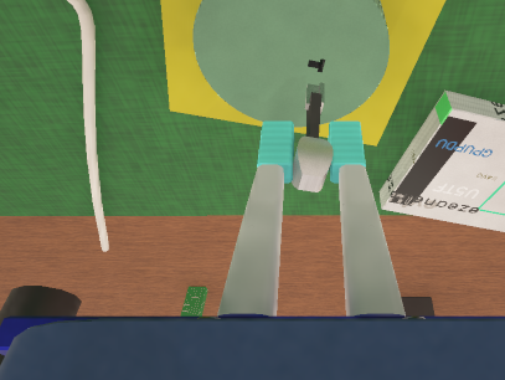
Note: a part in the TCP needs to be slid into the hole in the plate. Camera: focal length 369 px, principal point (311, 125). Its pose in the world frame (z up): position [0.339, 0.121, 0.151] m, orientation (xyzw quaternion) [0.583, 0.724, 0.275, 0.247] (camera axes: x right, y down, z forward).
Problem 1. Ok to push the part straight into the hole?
Yes. It's lined up and straight, so guide it straight in.

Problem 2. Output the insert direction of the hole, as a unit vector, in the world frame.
[0.00, 0.00, -1.00]

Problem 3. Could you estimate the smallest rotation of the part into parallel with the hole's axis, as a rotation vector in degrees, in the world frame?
[0, 0, 0]

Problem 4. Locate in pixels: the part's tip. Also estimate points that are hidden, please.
(314, 87)

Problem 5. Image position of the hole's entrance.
(316, 64)

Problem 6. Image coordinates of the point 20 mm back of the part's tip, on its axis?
(313, 124)

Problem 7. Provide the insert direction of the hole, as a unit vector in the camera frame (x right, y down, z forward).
[0.04, -0.69, 0.73]

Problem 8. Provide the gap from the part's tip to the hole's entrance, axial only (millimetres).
15

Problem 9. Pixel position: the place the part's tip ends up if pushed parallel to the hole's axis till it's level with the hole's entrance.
(316, 64)

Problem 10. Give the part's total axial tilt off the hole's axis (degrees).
0
